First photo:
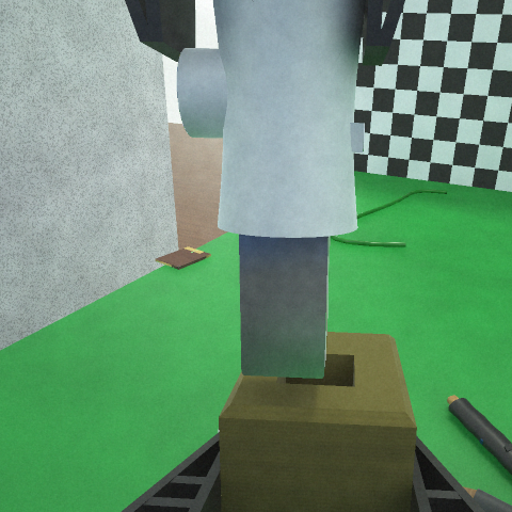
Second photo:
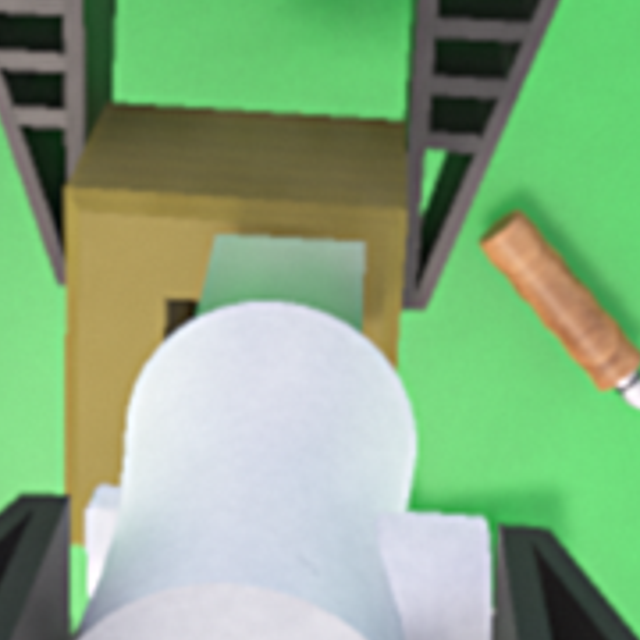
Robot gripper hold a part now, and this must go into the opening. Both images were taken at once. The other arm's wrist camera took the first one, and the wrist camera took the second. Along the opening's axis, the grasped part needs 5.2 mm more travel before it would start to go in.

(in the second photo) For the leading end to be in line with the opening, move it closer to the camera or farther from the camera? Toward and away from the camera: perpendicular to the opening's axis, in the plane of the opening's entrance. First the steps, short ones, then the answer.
The second photo: leading end at (288, 302), opening at (237, 370)
The first photo: leading end at (287, 360), opening at (317, 368)
Let g be the gap along the axis, d the offset away from the second photo's camera, and s the offset to the right in the second photo
s ≈ 3.2 mm
In the second photo it looks -5.8 mm out along the axis: 0.49 g + 0.87 d - 0.02 s = -5.8
In the first photo it looks 0.9 mm out along the axis: 0.91 g + 0.41 d + 0.06 s = 0.9
Solving: g = 5.0 mm, d = -9.4 mm
=> Farther
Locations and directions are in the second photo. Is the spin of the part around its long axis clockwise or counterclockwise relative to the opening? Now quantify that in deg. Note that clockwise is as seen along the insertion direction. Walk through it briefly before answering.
Across its leading end, its midline runs from (219, 298) to (357, 306)
Matched to the opening, that would run from (219, 297) to (357, 307)
So it's rolled about 1° counterclockwise
=> Counterclockwise, 1°
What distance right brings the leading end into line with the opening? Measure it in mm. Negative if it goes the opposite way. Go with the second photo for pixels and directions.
-3.2
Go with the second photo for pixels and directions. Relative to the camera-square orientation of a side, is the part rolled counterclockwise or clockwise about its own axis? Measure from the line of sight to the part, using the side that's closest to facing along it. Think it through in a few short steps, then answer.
Across its leading end, its midline runs from (219, 298) to (357, 306)
Square to the camera, that would run from (219, 293) to (357, 311)
So it's rolled about 5° counterclockwise
=> Counterclockwise
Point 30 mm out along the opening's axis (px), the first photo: (322, 188)
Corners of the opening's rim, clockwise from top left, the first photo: (285, 352), (354, 355), (354, 386), (275, 383)
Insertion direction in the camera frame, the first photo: [-0.03, 0.97, 0.25]
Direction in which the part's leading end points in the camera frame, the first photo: [-0.03, 0.97, 0.25]
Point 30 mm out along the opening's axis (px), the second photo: (197, 599)
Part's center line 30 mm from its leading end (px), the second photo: (259, 528)
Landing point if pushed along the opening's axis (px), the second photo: (291, 273)
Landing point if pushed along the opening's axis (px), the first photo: (287, 392)
